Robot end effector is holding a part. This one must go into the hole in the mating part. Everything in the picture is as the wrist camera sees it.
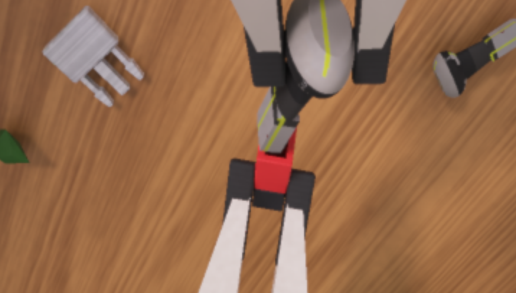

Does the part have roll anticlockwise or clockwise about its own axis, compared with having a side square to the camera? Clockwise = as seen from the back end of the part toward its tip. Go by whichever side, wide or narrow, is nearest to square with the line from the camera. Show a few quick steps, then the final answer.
Across its tip, its midline runs from (258, 136) to (273, 138)
Square to the camera, that would run from (259, 133) to (273, 142)
So it's rolled about 30° anticlockwise
So: Anticlockwise

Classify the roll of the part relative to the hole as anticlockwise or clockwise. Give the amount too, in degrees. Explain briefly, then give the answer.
Across its tip, its midline runs from (258, 136) to (273, 138)
Matched to the hole, that would run from (258, 135) to (273, 140)
So it's rolled about 12° anticlockwise
So: 12° anticlockwise

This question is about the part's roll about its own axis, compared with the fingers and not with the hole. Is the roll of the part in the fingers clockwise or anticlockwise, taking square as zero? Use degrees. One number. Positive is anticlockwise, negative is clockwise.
5

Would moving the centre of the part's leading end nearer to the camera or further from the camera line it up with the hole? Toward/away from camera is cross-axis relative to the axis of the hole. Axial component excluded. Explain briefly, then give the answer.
Tip at (266, 137), hole at (277, 139)
Gap along the axis ≈ 1.1 mm
Pushed straight in, it lands at (265, 139)
Its miss has a component of 2.9 px nearer to the camera
Scale that way ≈ 2.78 px/mm
Offset = 2.9 / 2.78 = 1.0 mm
So: Further

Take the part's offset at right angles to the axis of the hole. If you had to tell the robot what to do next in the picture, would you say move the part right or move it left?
I'd say move it right.

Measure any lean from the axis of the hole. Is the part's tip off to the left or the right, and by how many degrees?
The left, 13°

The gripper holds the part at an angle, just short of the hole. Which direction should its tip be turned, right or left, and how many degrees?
Right, 13 degrees

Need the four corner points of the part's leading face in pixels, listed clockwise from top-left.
(257, 123), (272, 125), (274, 152), (259, 150)

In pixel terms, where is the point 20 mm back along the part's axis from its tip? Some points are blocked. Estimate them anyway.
(287, 98)

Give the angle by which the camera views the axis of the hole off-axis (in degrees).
35

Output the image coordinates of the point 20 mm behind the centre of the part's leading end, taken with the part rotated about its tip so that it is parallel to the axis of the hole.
(271, 94)

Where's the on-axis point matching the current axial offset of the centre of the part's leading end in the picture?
(278, 136)
